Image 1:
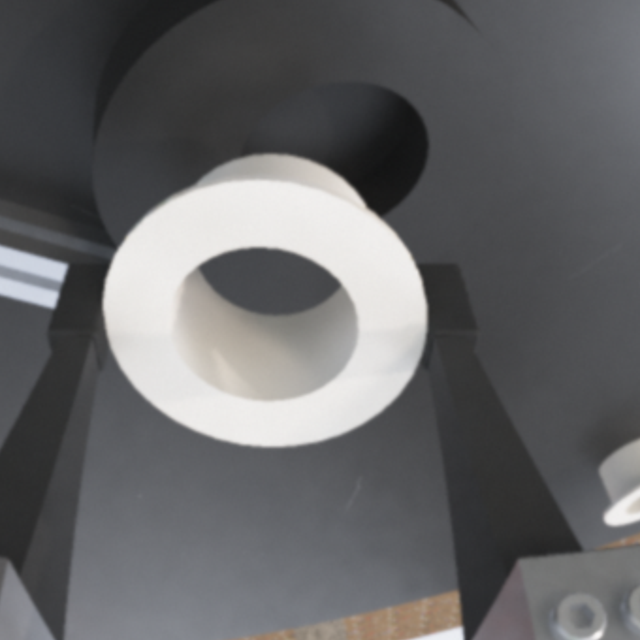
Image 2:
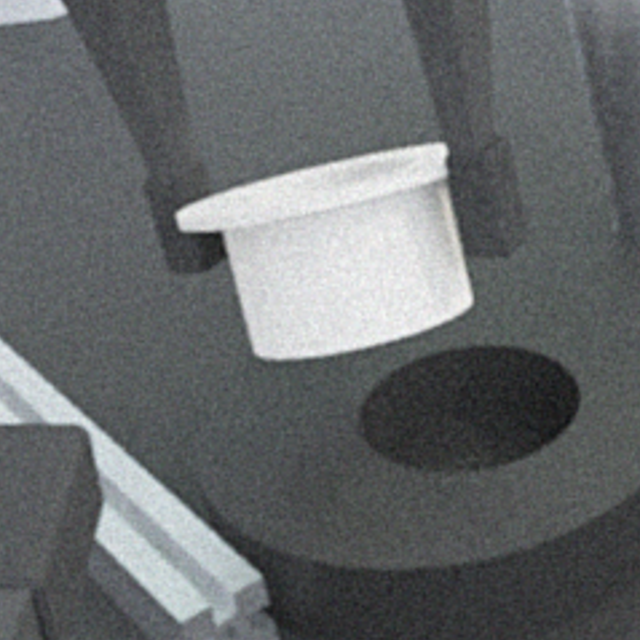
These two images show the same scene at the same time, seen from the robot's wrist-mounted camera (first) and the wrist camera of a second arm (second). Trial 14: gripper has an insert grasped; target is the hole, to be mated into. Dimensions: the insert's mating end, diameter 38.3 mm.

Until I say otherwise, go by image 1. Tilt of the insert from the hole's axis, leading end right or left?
right
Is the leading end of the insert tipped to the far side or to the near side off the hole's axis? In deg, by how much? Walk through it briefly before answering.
Leading end at (273, 249)
20 mm back along its center line: (265, 309)
If it were straight, that would be at (292, 332)
The difference has a component of 23.3 px to the near side
At about 3.76 px/mm, that's 23.3 / 3.76 = 6.2 mm
Its rear end leans asin(6.2 / 20) = 18° that way, so its leading end points to the far side
So: far side, 18°
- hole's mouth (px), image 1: (335, 164)
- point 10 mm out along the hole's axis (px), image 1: (347, 196)
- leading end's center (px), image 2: (363, 324)
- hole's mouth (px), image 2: (469, 405)
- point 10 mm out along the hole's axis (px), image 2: (461, 358)
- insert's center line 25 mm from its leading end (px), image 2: (328, 182)
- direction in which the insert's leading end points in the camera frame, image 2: [0.22, 0.94, 0.26]
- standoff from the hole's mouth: 17.8 mm
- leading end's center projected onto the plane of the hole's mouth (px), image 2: (379, 408)
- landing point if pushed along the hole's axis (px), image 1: (259, 187)
